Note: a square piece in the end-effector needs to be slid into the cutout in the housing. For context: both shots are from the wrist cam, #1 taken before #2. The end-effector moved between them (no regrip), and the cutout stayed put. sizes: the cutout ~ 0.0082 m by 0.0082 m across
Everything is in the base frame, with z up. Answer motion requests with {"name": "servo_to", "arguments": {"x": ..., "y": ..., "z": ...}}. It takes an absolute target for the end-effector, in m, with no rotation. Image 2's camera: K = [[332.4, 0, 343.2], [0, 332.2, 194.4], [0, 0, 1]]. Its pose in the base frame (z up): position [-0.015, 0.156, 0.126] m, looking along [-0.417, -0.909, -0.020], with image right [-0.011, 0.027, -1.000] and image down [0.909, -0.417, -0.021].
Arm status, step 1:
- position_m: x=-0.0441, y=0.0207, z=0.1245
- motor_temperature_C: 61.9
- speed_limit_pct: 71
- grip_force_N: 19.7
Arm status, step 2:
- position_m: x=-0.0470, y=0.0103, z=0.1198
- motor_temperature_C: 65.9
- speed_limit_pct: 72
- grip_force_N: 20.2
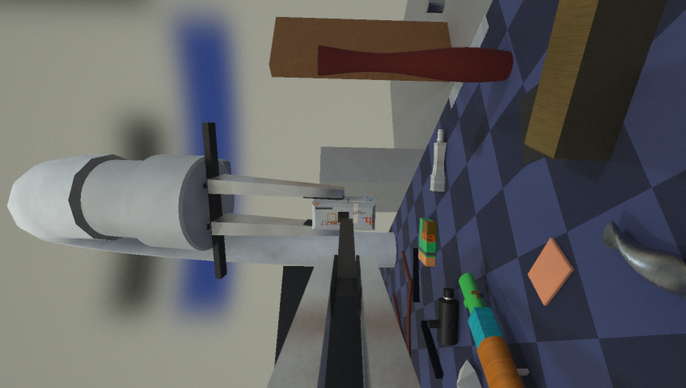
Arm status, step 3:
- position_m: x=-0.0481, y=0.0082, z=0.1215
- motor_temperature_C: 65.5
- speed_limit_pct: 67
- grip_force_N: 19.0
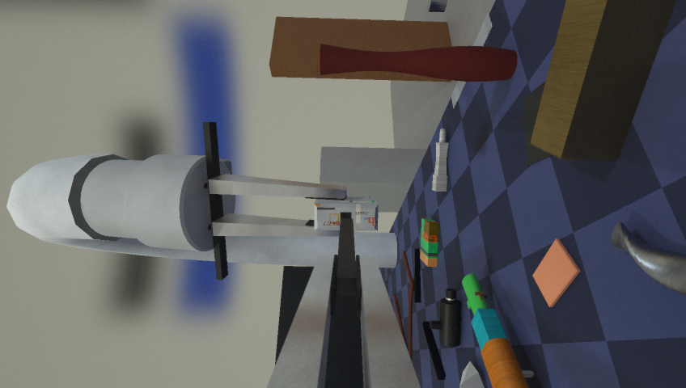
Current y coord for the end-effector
0.0082

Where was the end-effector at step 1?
x=-0.0441, y=0.0207, z=0.1245

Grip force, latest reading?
19.0 N
